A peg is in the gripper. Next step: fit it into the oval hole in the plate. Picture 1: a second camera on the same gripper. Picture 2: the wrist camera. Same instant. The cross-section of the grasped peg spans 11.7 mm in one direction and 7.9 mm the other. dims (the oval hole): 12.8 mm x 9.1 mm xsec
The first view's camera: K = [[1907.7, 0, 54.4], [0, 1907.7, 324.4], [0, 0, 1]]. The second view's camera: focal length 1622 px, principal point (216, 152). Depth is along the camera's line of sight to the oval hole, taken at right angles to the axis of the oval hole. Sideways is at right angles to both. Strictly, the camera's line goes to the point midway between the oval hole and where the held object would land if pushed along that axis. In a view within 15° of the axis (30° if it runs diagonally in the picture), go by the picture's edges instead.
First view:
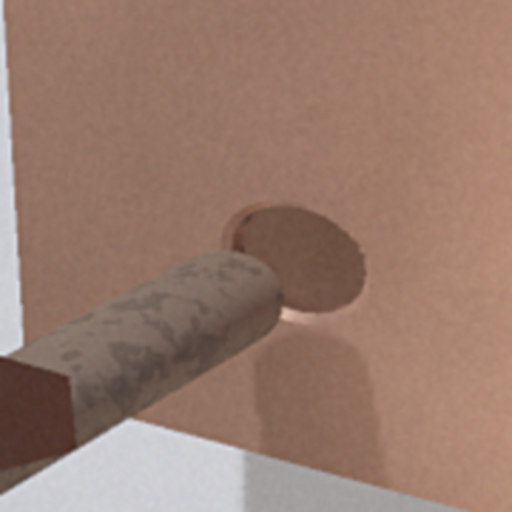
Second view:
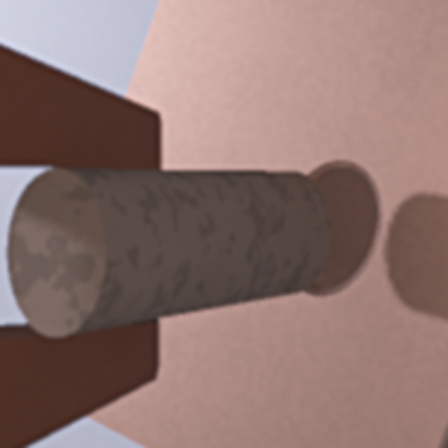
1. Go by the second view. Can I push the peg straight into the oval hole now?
Not yet. Roll the peg 21° clockwise, as seen from its tail end. Then guide it straight in.
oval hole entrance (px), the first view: (293, 262)
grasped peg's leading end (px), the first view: (222, 300)
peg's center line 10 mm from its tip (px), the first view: (147, 342)
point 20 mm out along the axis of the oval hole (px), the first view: (150, 342)
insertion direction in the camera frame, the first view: [0.62, -0.32, 0.72]
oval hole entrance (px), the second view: (330, 228)
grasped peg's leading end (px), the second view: (291, 232)
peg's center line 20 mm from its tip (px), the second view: (204, 239)
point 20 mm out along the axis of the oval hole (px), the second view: (252, 235)
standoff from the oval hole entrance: 10 mm
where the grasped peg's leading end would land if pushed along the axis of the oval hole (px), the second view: (329, 229)
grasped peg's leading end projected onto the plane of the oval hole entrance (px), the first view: (292, 261)
